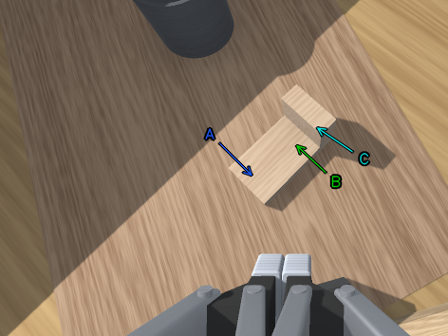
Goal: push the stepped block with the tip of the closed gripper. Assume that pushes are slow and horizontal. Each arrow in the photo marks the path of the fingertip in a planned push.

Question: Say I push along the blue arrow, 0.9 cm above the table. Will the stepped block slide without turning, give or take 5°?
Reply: No.
